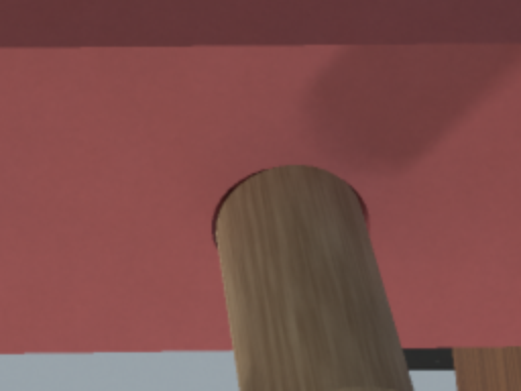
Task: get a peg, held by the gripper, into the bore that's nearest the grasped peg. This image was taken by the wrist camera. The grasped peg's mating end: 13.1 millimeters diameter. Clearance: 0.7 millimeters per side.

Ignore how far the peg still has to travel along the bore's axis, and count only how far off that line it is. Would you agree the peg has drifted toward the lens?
Yes
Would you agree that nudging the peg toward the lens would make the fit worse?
Yes
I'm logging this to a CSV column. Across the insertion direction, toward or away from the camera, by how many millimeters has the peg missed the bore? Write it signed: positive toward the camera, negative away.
3.6
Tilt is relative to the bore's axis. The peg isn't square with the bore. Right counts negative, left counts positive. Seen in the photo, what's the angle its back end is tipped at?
-7°
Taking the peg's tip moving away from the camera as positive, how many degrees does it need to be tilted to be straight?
-5°
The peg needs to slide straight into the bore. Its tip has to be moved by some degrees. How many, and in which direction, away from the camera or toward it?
5 degrees, toward the camera.
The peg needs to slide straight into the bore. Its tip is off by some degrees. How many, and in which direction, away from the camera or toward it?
5 degrees, away from the camera.
